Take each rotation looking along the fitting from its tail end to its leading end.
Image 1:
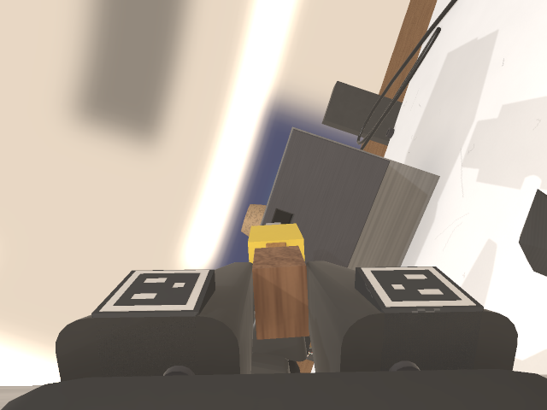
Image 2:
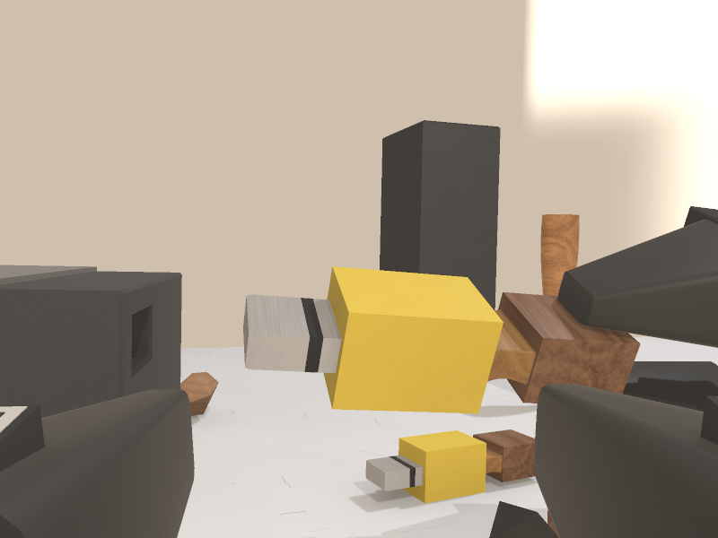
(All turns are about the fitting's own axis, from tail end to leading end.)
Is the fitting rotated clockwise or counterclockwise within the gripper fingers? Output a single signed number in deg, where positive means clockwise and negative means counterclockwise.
-3
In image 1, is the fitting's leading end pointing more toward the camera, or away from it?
away
